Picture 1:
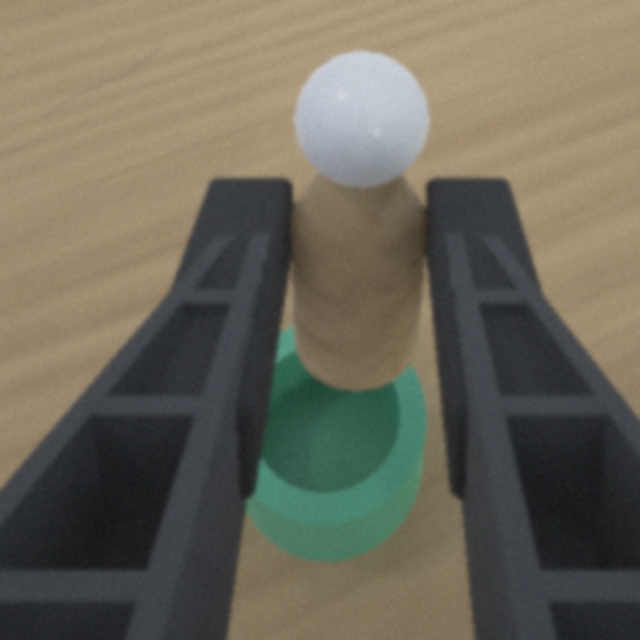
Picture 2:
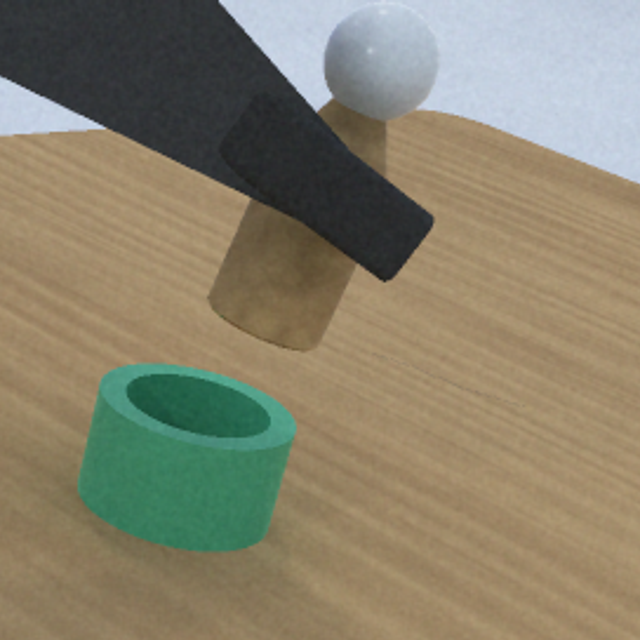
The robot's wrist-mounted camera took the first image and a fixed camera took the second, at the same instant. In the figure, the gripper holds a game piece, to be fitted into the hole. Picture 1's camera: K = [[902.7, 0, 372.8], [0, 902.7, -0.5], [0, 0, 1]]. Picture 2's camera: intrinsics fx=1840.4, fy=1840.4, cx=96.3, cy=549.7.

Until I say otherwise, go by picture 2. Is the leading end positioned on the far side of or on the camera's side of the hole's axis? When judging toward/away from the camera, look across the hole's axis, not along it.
Camera's side
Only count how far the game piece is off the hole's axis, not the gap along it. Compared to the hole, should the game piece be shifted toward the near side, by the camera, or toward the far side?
Toward the far side, 1.6 mm.
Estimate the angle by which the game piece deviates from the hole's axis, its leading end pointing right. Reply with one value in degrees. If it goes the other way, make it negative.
-9.6
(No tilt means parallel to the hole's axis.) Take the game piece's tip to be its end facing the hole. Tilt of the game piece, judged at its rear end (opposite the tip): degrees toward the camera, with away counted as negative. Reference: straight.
-3.8°
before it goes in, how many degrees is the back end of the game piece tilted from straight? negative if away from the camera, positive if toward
-3.8°
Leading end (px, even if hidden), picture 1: (356, 337)
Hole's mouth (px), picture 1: (326, 413)
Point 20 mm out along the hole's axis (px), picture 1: (319, 335)
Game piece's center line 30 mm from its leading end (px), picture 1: (361, 143)
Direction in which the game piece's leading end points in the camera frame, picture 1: [-0.03, 0.84, 0.54]
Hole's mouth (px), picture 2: (198, 405)
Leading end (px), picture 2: (261, 324)
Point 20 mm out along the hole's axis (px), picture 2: (237, 252)
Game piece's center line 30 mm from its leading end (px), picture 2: (369, 88)
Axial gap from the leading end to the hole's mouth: 12.6 mm
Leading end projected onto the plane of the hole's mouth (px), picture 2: (236, 419)
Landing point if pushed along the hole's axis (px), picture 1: (357, 385)
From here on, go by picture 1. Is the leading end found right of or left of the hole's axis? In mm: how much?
Right, 4.1 mm
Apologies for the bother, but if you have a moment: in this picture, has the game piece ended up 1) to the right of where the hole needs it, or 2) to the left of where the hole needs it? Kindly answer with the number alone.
1
